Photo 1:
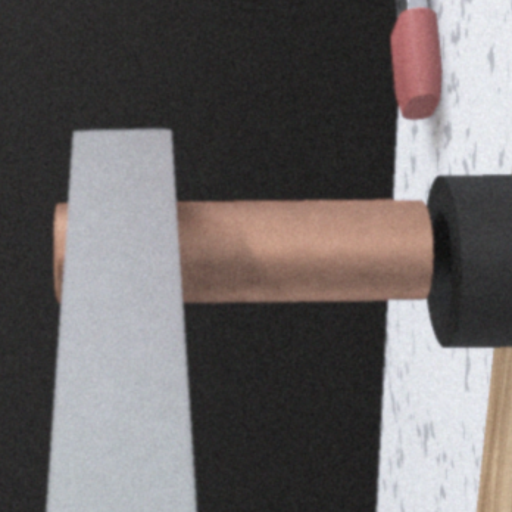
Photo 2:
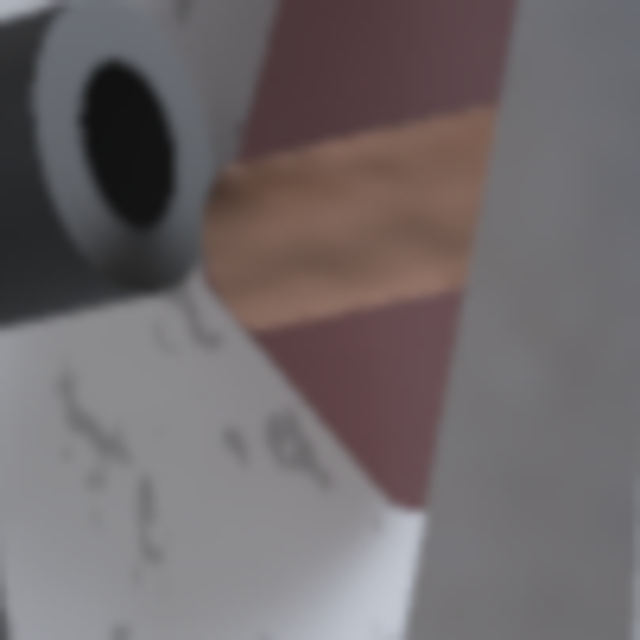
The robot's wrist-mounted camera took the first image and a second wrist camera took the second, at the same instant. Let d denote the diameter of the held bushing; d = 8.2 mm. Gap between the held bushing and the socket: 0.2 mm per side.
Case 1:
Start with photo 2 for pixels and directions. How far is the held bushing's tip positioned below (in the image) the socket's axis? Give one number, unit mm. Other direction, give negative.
+6

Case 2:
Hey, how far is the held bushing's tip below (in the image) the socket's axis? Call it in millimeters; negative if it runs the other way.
+6

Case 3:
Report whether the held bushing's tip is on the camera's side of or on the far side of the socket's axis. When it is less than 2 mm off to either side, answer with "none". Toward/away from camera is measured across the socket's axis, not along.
far side

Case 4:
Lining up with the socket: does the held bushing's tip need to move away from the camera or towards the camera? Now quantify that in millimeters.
towards, 3 mm
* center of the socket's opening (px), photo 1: [441, 261]
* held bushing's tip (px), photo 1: [421, 249]
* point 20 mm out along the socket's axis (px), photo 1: [212, 264]
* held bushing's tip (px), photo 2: [247, 247]
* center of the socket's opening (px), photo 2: [129, 143]
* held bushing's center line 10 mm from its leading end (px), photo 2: [427, 207]
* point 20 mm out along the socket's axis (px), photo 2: [499, 52]
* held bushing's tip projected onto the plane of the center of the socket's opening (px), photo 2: [192, 259]
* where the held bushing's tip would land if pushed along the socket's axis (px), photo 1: [459, 249]
